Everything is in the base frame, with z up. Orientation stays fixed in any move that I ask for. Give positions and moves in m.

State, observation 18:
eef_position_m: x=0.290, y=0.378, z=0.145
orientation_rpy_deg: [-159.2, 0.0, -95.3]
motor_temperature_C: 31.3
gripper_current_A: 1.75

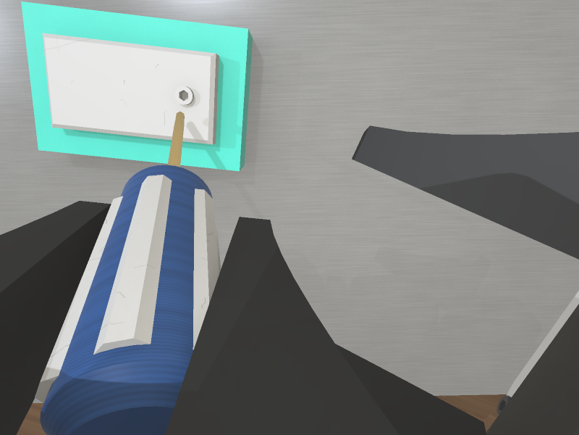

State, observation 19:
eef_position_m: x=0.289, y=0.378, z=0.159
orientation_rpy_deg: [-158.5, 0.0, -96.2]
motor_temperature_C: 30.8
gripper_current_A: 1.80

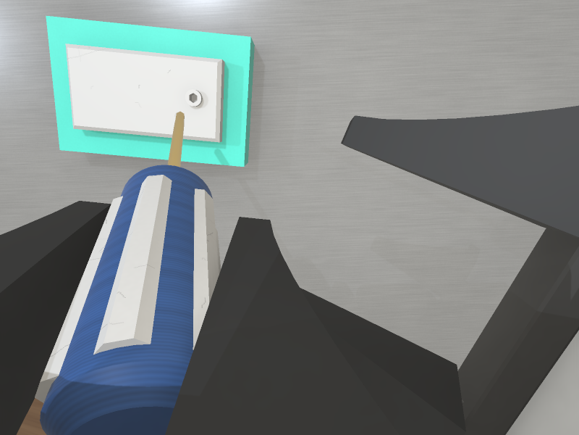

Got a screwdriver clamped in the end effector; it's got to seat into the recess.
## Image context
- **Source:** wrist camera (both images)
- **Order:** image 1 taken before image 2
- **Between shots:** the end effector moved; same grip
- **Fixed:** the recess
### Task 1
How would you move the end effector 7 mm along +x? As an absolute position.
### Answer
x=0.296, y=0.378, z=0.159

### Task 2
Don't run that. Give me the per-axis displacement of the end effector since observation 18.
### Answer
x=-0.001, y=0.000, z=0.014

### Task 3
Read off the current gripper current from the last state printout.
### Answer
1.80 A
